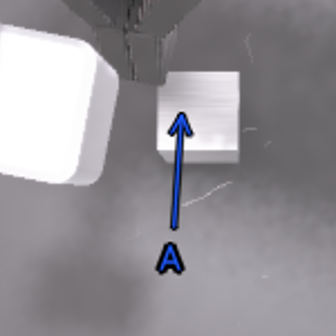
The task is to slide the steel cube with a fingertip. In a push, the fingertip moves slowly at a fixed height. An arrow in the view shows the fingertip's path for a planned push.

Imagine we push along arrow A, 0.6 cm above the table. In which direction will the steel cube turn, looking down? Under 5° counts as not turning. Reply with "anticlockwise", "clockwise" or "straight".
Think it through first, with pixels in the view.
The push goes from (173, 227) to (181, 115).
In the view, it goes mostly up.
The center of mass is at (200, 119). Projected to the push's height, it's at (202, 124).
The push's line passes left of the center of mass.
Pushing up, left of the center of mass, turns it clockwise.
Answer: clockwise
